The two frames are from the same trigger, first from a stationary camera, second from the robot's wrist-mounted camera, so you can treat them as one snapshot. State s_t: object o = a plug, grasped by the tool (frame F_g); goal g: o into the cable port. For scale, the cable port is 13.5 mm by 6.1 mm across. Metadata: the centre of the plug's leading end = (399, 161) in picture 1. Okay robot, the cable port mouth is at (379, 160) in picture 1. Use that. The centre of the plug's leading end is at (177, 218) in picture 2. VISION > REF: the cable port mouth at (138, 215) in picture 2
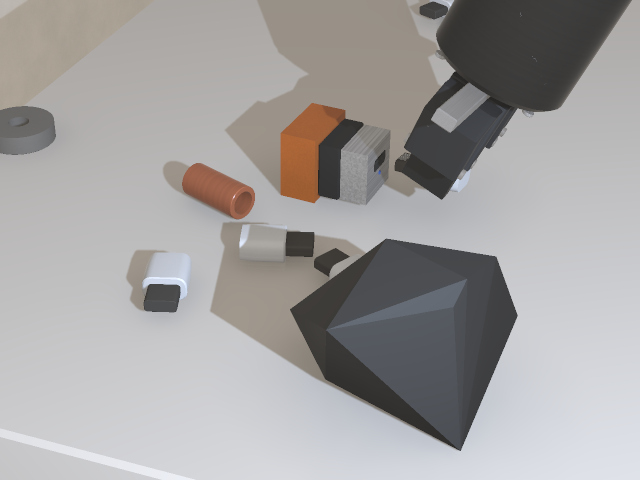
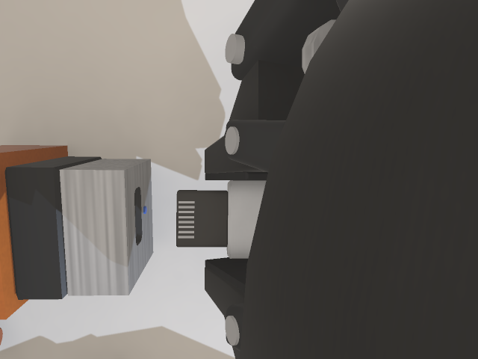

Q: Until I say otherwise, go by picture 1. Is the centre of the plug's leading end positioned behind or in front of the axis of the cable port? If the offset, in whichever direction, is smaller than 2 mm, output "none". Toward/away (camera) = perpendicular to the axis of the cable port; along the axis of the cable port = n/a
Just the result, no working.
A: none
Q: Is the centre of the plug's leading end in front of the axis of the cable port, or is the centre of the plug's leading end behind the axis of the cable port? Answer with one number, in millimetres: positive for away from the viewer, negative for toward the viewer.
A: -1.0
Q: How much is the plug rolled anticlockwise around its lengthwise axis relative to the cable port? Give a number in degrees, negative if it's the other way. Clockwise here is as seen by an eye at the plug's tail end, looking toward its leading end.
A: -9
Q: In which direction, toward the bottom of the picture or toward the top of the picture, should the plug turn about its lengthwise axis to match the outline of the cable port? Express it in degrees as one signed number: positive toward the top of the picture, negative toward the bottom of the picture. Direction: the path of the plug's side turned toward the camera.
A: -9
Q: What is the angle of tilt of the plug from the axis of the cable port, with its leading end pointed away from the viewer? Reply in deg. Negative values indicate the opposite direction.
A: 0
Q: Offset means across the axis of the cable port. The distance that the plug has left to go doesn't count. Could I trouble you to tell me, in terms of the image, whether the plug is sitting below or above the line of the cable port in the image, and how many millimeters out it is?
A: Above, 1.8 mm
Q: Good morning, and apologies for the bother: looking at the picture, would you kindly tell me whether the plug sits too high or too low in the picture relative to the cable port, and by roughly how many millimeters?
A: Too high, by 1.8 mm
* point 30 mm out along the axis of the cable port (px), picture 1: (443, 175)
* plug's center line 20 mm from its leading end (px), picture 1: (442, 172)
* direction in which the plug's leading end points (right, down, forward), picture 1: [-0.91, -0.25, 0.34]
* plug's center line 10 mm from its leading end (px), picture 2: (220, 218)
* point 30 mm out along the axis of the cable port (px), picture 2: (265, 215)
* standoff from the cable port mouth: 9.5 mm
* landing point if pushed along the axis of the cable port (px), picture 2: (136, 218)
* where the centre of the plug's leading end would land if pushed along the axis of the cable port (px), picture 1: (379, 156)
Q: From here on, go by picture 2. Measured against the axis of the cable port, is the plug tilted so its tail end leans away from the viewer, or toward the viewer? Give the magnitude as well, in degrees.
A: 1 deg away
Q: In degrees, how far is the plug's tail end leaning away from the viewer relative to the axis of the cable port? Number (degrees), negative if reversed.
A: 1
